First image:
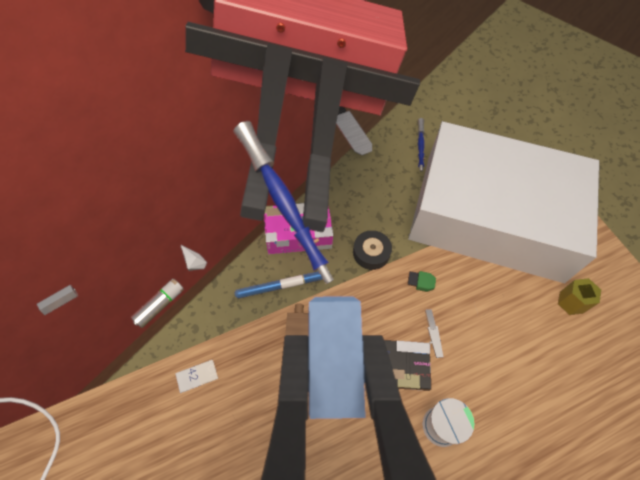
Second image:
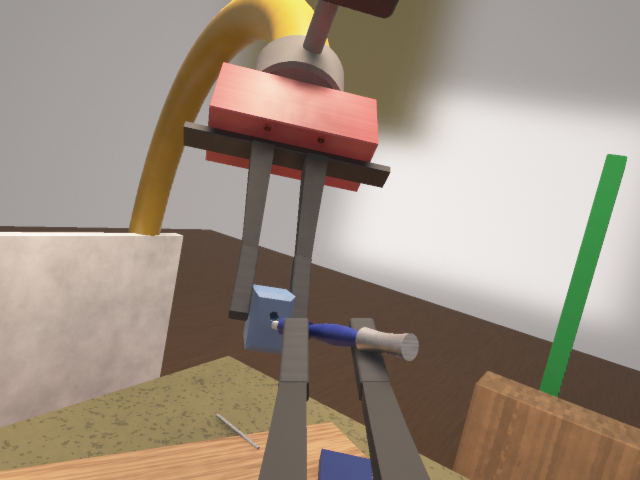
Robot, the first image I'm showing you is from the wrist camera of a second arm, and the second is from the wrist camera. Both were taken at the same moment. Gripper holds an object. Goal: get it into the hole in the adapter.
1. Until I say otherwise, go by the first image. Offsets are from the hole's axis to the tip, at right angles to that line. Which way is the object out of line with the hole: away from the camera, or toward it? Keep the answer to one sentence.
It is out of line away from the camera.
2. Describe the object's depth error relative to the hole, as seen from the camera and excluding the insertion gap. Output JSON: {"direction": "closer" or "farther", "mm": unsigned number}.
{"direction": "farther", "mm": 3}
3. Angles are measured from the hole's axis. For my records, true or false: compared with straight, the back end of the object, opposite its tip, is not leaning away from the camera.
True
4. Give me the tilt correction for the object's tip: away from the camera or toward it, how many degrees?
Toward the camera, 9°
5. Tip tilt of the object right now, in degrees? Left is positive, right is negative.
-28°
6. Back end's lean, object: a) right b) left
b
